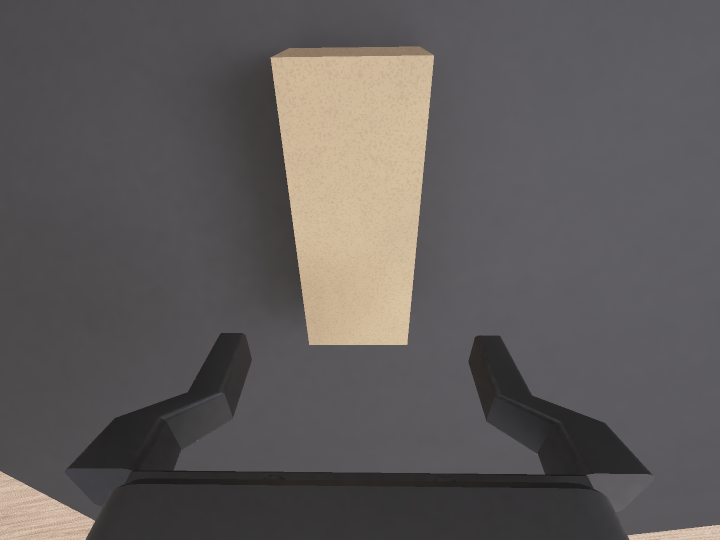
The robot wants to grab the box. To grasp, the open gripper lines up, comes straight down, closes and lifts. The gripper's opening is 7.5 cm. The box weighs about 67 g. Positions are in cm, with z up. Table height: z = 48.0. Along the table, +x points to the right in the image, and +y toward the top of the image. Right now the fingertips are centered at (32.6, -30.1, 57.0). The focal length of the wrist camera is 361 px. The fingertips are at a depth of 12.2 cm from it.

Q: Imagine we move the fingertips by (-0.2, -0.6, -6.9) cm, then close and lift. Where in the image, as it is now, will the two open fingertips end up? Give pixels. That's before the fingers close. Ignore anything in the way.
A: (282, 252) and (431, 253)

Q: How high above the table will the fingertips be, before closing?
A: 2.1 cm

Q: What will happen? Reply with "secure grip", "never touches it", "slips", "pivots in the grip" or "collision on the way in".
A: secure grip
